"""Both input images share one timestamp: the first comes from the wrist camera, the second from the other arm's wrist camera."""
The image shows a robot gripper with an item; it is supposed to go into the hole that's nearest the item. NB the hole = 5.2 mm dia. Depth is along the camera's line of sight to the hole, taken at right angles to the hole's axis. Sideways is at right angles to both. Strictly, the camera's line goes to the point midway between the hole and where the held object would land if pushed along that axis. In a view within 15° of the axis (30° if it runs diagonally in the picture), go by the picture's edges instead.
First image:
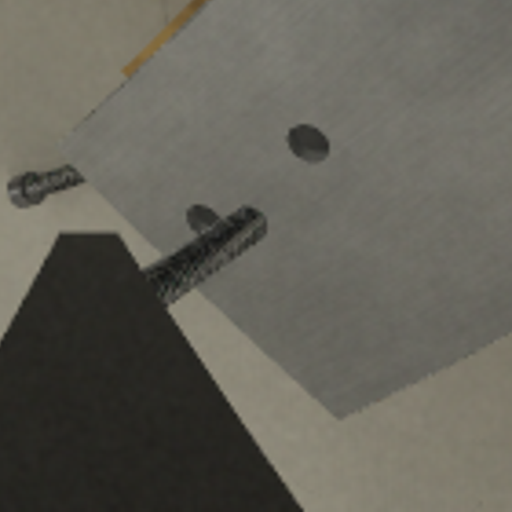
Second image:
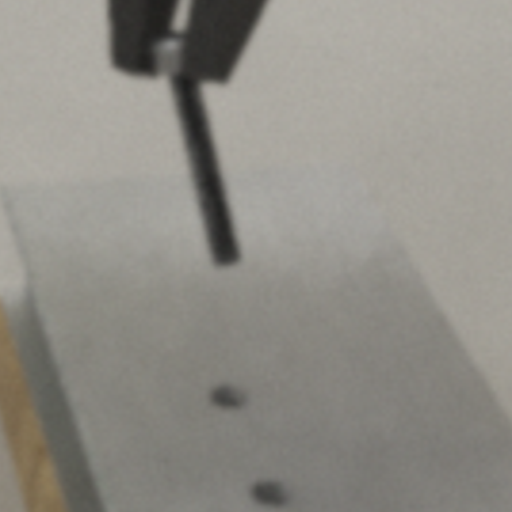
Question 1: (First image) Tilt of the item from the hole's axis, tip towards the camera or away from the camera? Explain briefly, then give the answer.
Tip at [250, 223]
10 mm back along its center line: [202, 256]
If it were straight, that would be at [202, 285]
The difference has a component of 19.1 px towards the camera
At about 6.92 px/mm, that's 19.1 / 6.92 = 2.8 mm
Its back end leans asin(2.8 / 10) = 16° that way, so its tip points away from the camera
So: Away

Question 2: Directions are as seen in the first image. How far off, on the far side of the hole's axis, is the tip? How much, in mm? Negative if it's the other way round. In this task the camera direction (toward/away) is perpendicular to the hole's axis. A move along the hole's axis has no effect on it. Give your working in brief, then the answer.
The first image: tip at [250, 223], hole at [308, 143]
The second image: tip at [227, 262], hole at [228, 396]
Let g be the gap along the axis, d the offset away from the first image's camera, and s the offset to the right in the first image
s ≈ 0.3 mm
In the first image it looks 9.7 mm out along the axis: 0.67 g + 0.74 d = 9.7
In the second image it looks 16.6 mm out along the axis: 0.83 g - 0.49 d + 0.26 s = 16.6
Solving: g = 18.0 mm, d = -3.2 mm
So: -3.2

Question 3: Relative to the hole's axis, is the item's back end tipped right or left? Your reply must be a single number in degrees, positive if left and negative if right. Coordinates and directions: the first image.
9
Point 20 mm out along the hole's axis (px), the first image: [225, 251]
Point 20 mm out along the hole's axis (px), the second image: [237, 260]
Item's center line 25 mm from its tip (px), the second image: [181, 71]
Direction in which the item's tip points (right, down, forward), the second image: [0.24, 0.91, 0.33]
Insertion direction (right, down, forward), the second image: [-0.01, 0.85, 0.52]
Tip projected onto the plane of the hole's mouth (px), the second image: [219, 383]
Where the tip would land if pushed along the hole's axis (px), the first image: [323, 127]
